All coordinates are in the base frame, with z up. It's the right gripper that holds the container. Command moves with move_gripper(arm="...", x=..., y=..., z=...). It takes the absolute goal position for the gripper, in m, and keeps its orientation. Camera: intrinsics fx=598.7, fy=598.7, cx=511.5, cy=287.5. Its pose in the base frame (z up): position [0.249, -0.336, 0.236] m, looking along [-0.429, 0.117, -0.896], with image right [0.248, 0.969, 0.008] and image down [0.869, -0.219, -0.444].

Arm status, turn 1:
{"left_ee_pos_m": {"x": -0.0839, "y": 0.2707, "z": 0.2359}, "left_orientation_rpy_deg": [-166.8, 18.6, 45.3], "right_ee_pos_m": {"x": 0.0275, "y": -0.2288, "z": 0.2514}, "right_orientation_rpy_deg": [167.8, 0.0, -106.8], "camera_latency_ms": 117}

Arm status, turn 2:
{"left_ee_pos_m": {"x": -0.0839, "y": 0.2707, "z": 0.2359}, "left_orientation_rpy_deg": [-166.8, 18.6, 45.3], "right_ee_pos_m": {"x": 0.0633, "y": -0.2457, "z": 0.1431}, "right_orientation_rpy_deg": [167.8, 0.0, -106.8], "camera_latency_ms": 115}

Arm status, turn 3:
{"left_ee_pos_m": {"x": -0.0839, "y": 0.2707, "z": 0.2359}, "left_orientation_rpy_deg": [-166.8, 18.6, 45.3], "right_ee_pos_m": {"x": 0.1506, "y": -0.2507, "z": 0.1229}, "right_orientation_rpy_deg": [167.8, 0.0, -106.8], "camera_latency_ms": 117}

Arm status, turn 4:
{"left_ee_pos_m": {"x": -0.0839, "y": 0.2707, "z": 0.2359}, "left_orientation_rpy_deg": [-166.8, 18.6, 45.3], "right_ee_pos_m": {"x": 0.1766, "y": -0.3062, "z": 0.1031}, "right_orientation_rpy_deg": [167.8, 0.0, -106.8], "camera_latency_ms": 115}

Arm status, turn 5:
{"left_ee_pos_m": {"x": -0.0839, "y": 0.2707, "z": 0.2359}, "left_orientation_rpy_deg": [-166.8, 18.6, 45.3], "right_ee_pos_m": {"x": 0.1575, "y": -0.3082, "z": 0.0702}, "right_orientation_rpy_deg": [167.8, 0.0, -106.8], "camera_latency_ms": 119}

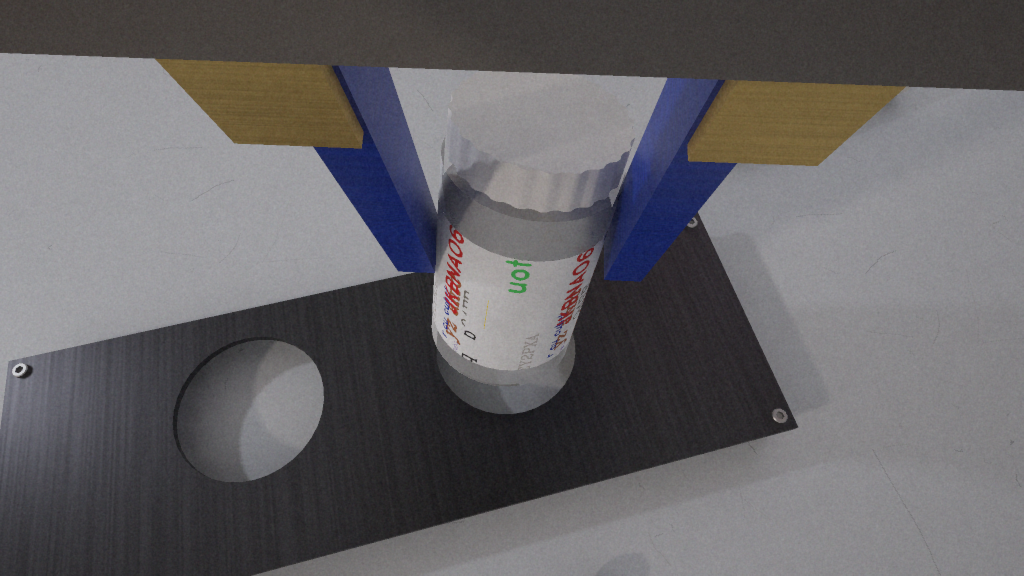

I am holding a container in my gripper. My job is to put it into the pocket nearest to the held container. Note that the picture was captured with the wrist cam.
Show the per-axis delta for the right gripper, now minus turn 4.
{"x": -0.0191, "y": -0.0020, "z": -0.0329}
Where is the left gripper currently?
{"x": -0.0839, "y": 0.2707, "z": 0.2359}
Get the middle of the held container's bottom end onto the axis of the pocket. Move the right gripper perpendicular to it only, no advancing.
move_gripper(arm="right", x=0.1593, y=-0.3066, z=0.0702)
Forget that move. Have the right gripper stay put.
move_gripper(arm="right", x=0.1575, y=-0.3082, z=0.0702)
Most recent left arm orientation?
[-166.8, 18.6, 45.3]
